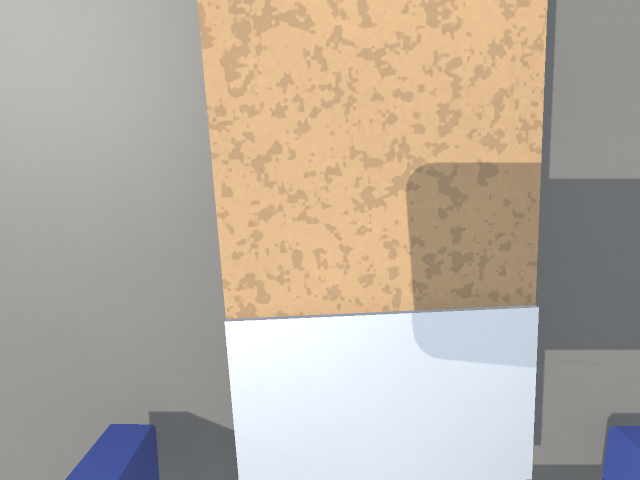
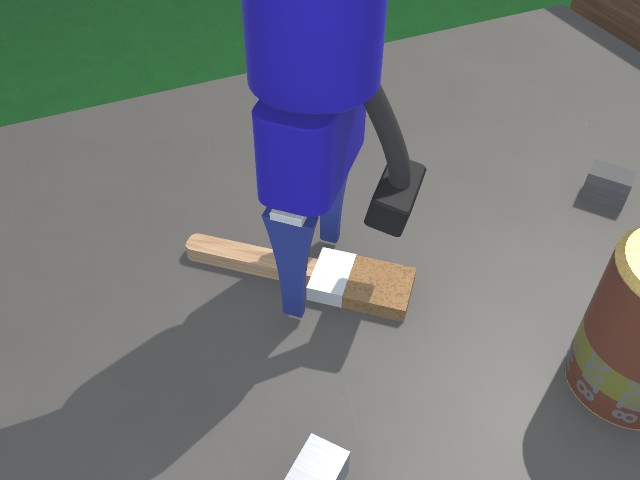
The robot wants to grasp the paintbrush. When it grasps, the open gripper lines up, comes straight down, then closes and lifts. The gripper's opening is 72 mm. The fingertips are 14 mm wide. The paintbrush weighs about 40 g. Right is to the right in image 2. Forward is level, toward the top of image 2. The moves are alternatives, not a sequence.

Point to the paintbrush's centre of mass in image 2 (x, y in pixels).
[315, 273]

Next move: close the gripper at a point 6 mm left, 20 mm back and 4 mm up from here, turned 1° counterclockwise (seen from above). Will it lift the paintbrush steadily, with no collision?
No

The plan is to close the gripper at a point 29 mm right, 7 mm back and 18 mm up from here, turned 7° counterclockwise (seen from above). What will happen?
The fingers miss it, and close on air.
